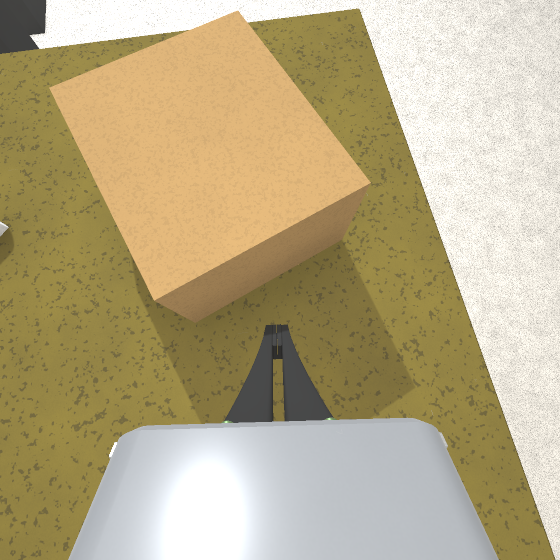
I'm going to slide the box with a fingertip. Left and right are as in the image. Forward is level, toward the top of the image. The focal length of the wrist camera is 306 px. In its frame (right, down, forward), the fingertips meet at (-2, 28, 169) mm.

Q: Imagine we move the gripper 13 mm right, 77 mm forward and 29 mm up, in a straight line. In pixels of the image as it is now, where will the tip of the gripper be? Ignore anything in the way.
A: (301, 177)

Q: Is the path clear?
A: No.

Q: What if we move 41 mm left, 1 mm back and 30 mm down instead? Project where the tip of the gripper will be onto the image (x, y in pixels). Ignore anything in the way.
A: (213, 338)

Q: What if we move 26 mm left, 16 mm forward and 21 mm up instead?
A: (224, 292)

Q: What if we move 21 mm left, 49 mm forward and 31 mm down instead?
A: (246, 264)

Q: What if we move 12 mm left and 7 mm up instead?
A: (254, 329)

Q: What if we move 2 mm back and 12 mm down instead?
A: (276, 336)

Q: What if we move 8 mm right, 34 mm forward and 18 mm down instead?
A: (289, 280)

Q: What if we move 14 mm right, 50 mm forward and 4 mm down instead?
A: (300, 249)
